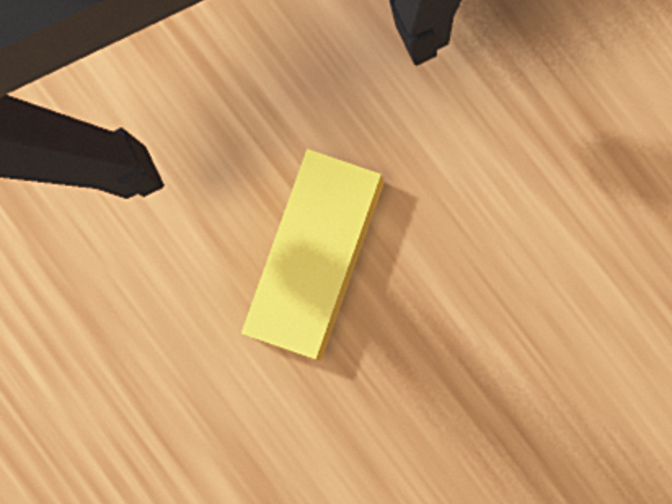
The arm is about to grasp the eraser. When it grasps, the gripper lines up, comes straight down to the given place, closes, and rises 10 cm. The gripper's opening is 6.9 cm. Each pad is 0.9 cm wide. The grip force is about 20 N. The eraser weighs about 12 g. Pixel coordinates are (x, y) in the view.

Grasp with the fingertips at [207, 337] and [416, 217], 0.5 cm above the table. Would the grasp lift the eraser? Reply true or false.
true
